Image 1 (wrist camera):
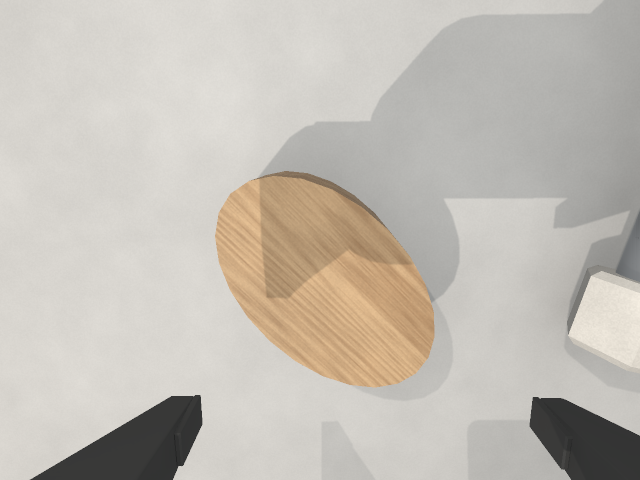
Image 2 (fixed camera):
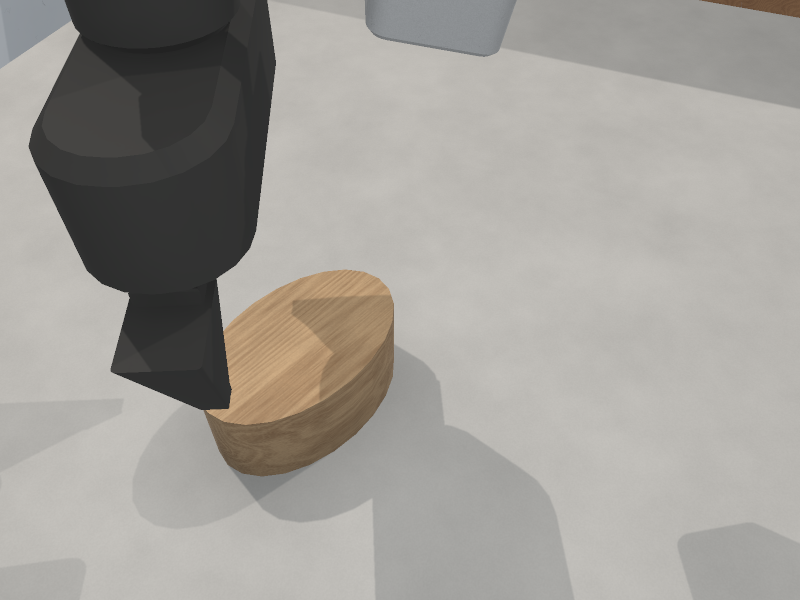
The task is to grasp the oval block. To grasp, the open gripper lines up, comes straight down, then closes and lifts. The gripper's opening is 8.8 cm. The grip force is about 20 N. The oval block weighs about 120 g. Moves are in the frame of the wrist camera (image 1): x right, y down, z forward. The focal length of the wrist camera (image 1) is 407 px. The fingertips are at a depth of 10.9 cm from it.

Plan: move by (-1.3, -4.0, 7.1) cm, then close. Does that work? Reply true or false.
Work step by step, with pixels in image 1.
Open fingertips: (218, 251) and (416, 251)
Their height above the table: 0.9 cm
Way in: clear.
The fingers overlap it by 3.3 cm from their tips.
Width at the pads: 7.4 cm
Once gripped, the pads press on it about 10° from head-on.
Weight: about 120 g
Center of mass: (327, 271), 0.6 cm horizontally from the middle of where it's gripped
The pads can hold that.
Answer: true

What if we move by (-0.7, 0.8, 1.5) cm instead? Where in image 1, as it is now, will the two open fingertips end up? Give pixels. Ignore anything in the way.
(191, 415) and (480, 417)

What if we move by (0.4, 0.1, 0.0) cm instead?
(218, 411) and (546, 414)

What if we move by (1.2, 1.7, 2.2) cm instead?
(257, 432) and (531, 435)

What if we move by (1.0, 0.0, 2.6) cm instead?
(253, 375) and (519, 377)

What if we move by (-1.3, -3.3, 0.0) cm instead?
(154, 287) and (482, 287)
